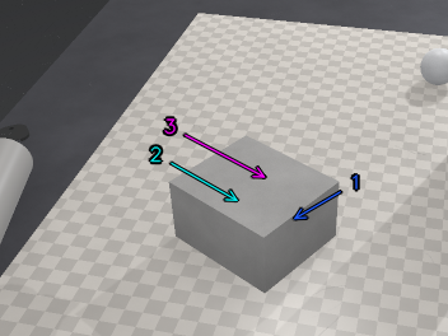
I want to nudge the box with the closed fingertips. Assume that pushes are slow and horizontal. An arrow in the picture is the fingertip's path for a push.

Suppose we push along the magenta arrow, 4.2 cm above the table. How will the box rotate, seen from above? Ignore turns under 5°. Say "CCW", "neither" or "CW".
CW
